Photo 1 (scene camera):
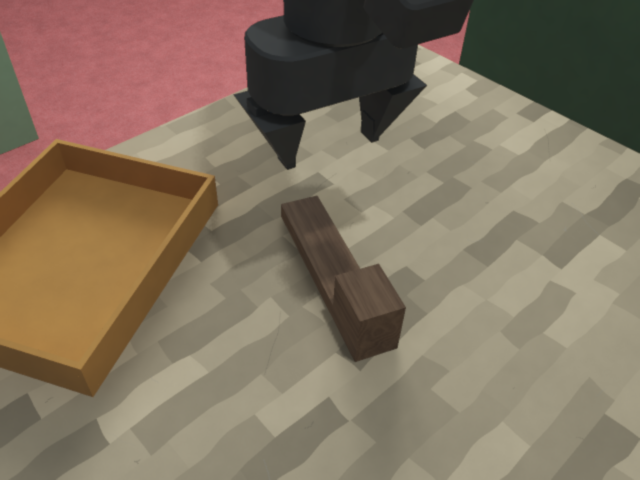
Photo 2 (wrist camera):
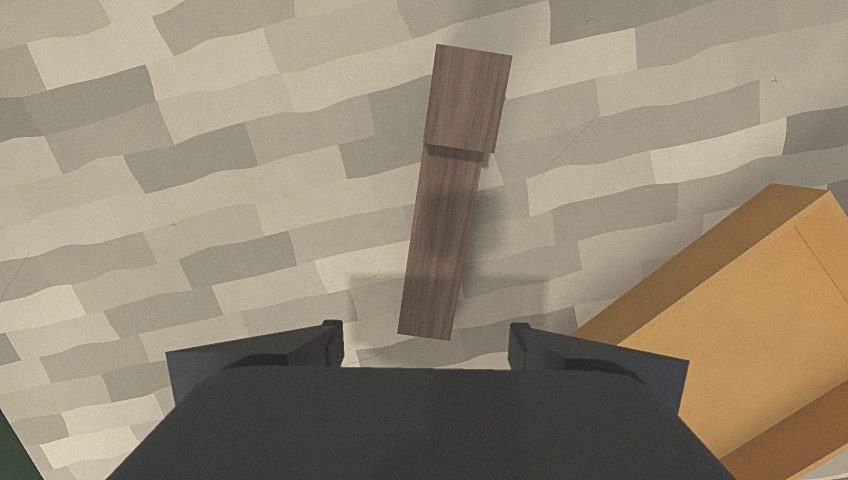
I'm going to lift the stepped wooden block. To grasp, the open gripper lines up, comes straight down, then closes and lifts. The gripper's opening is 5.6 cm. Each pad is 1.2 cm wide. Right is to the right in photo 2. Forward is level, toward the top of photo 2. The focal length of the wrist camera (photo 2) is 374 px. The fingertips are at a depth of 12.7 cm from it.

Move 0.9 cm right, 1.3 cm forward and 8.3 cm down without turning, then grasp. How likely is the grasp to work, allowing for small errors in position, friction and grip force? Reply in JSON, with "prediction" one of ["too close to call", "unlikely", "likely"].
{"prediction": "likely"}

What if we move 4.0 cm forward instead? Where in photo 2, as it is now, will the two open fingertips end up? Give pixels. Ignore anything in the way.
[336, 225] and [516, 227]

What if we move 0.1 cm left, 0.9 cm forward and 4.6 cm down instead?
[364, 268] and [487, 270]

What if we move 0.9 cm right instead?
[369, 338] and [533, 341]

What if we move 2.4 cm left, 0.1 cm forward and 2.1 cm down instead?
[294, 308] and [436, 310]

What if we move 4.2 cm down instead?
[363, 290] and [488, 292]

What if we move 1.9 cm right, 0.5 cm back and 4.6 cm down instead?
[407, 297] and [529, 299]

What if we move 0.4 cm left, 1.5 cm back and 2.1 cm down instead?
[347, 345] and [485, 348]
